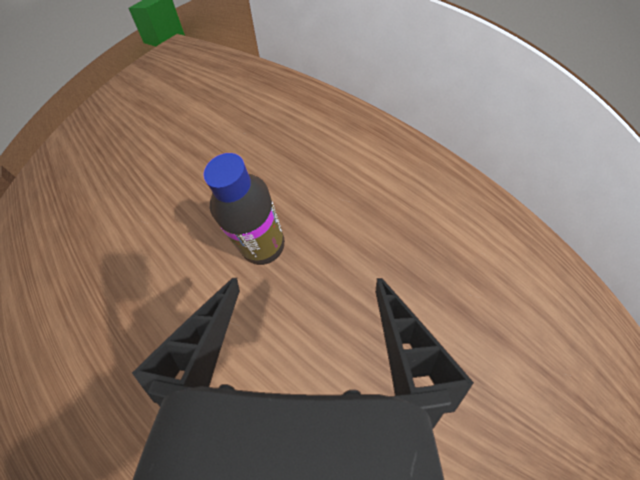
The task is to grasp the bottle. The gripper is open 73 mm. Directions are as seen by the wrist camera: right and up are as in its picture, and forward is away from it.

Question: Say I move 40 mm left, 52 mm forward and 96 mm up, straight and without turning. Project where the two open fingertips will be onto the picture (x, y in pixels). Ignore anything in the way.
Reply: [211, 146] and [305, 140]

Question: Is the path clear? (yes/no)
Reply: no
